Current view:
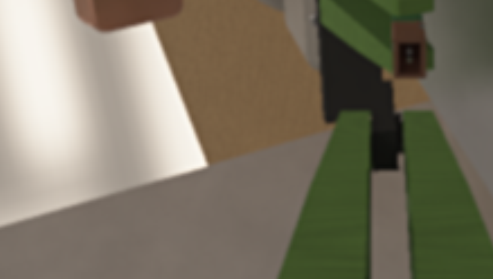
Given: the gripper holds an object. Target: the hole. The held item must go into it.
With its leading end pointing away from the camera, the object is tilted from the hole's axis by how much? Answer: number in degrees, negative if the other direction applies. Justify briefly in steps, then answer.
Leading end at x=383, y=94
20 mm back along its center line: x=384, y=138
If it were straight, that would be at x=384, y=138
The difference has a component of 0.0 px toward the camera
At about 4.59 px/mm, that's 0.0 / 4.59 = 0.0 mm
Its back end leans asin(0.0 / 20) = 0° that way
Answer: 0
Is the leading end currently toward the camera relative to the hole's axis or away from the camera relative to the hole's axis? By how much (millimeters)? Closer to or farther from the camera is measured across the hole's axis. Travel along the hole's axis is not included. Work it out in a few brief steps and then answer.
Leading end at x=383, y=94, hole at x=409, y=58
Gap along the axis ≈ 7.5 mm
Pushed straight in, it lands at x=383, y=80
Its miss has a component of 20.1 px away from the camera
Scale that way ≈ 4.06 px/mm
Offset = 20.1 / 4.06 = 5.0 mm
Answer: away, 5.0 mm
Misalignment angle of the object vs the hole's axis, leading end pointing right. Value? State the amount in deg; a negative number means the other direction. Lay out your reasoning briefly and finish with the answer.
Leading end at x=383, y=94
20 mm back along its center line: x=384, y=138
If it were straight, that would be at x=384, y=138
The difference has a component of 0.0 px right
At about 5.2 px/mm, that's 0.0 / 5.2 = 0.0 mm
Its back end leans asin(0.0 / 20) = 0° that way
Answer: 0
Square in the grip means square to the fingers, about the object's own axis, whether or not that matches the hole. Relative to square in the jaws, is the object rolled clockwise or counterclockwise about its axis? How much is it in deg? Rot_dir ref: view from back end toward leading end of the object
counterclockwise, 3°
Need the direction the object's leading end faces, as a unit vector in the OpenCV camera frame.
[0.05, -0.37, 0.93]
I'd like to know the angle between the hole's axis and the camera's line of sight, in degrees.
22°
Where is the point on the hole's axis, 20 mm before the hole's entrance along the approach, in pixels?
x=414, y=96
